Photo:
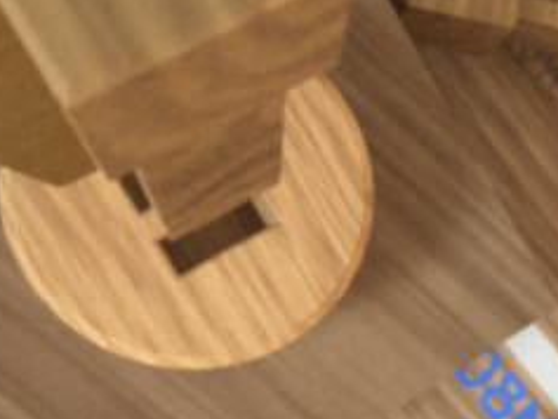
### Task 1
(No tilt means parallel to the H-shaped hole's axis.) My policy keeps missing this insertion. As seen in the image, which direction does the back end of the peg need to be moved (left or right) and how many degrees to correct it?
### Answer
Right, 5 degrees

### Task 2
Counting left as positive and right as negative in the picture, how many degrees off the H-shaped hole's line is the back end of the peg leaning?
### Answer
5°

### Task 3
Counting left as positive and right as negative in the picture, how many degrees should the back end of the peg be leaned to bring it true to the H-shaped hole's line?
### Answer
-5°

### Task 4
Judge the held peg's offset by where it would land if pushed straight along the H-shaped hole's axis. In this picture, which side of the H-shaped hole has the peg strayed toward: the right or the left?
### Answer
It has strayed toward the left.

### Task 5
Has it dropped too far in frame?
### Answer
No

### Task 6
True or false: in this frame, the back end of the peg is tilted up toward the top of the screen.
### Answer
True

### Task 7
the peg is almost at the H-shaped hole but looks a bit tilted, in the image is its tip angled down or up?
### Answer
its tip is angled down.
